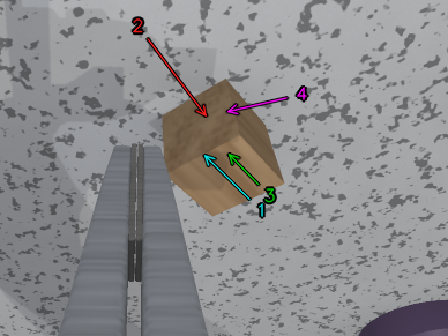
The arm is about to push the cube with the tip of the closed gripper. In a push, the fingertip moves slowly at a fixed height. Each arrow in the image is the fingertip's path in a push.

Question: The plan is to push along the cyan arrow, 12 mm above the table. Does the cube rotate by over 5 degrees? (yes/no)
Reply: yes
